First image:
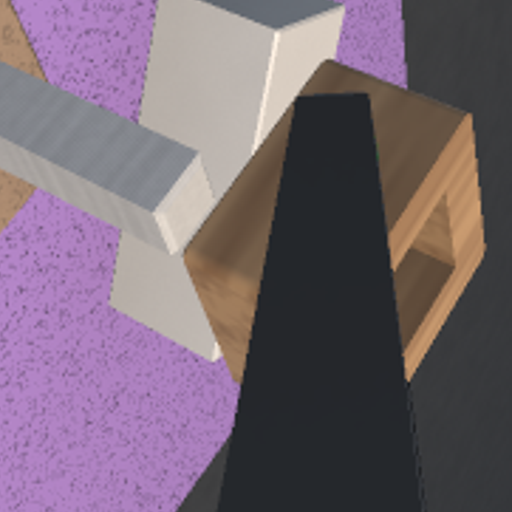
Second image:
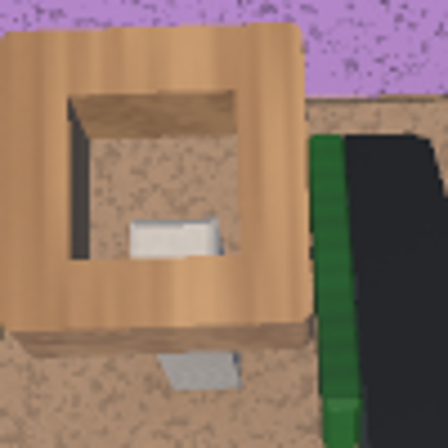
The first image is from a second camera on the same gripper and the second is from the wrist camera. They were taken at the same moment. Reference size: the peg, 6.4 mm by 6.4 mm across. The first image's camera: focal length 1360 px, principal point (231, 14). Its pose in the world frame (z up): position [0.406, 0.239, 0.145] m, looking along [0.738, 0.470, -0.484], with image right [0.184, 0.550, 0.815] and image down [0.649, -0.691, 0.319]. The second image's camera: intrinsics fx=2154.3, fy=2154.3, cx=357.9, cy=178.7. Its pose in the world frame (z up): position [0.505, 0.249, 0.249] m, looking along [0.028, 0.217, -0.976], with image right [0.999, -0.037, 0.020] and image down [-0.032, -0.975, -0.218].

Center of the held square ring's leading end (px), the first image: (278, 221)
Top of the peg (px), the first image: (190, 206)
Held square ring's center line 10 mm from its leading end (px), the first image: (389, 274)
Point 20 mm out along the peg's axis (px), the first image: (410, 313)
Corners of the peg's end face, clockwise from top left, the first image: (202, 164), (215, 200), (179, 248), (164, 213)
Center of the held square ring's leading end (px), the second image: (167, 213)
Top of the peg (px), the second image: (173, 260)
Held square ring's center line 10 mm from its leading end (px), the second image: (155, 182)
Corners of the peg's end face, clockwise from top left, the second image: (137, 226), (208, 224), (209, 294), (138, 296)
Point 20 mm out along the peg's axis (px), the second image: (153, 203)
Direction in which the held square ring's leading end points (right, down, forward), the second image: [-0.01, 0.22, 0.98]
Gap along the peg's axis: 7.0 mm
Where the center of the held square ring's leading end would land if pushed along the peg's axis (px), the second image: (173, 232)
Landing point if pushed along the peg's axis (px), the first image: (205, 187)
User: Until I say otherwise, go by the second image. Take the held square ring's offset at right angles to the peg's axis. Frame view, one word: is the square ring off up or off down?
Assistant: up
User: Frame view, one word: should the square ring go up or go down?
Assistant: down
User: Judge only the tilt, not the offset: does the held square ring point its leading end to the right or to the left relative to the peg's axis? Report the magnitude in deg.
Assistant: 0°
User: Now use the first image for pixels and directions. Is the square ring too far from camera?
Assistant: Yes
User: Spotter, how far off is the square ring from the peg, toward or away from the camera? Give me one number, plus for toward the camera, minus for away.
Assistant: -0.9 mm
